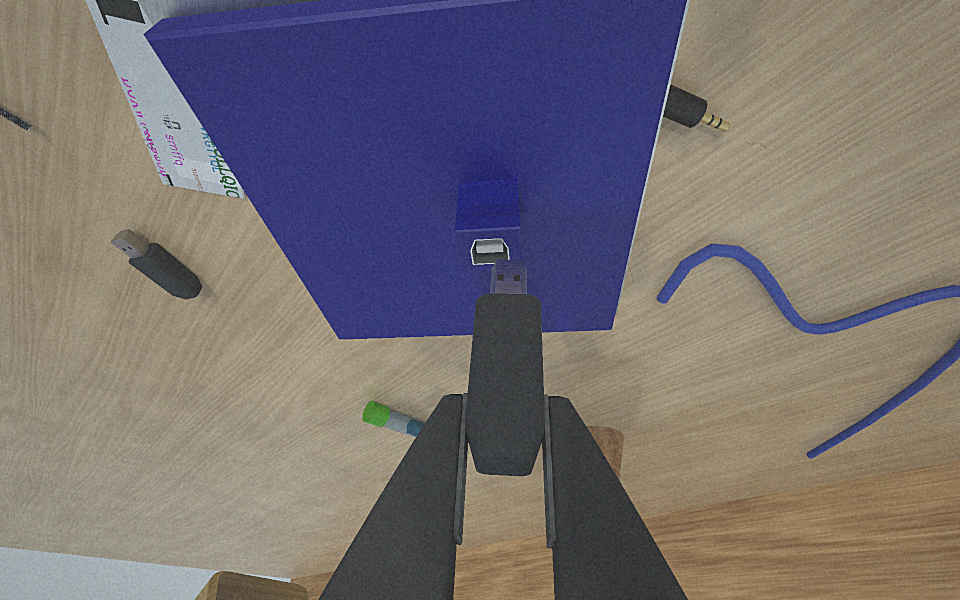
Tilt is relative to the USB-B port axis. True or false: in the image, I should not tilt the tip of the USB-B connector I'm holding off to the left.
False
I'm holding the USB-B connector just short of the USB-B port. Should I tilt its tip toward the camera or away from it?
Toward the camera.
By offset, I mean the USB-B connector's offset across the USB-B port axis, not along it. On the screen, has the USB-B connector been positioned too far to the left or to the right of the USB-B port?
It has been positioned too far to the right.
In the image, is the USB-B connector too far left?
No
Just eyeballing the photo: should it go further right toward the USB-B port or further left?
It should go further left.
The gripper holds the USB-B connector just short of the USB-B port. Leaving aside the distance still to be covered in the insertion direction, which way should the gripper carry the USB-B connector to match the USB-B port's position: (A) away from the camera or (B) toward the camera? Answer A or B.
A
